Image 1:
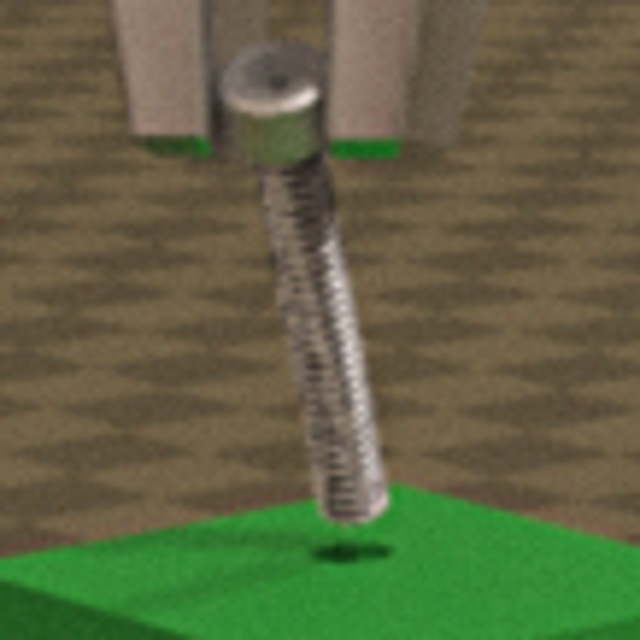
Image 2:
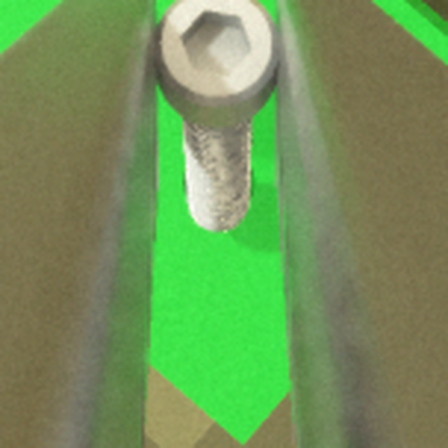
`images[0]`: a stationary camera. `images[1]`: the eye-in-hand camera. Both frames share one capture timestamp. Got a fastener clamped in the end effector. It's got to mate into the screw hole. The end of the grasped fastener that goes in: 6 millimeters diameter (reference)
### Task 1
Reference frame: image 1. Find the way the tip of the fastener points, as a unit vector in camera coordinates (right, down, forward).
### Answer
[0.07, 0.82, 0.57]

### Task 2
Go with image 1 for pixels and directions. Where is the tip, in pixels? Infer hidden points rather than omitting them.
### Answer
(353, 504)

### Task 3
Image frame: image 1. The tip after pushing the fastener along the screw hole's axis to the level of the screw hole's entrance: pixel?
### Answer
(354, 550)

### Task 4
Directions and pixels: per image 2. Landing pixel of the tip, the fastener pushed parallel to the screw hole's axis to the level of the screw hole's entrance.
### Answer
(218, 192)

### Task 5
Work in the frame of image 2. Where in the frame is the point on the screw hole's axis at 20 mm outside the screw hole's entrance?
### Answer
(219, 239)

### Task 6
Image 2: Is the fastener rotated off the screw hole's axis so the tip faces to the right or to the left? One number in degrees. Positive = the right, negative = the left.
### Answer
0.3

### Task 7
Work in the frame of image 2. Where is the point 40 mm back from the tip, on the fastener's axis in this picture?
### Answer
(216, 66)

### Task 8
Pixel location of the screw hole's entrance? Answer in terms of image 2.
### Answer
(219, 182)

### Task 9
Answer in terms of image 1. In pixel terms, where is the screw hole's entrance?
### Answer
(351, 552)

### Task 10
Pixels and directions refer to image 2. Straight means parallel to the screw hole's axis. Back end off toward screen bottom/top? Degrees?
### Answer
Toward screen top, 29.0°

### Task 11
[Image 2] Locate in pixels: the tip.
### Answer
(218, 202)

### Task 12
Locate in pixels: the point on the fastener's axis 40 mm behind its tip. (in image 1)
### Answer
(284, 124)

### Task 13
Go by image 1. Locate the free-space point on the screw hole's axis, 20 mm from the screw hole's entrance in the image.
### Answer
(345, 313)
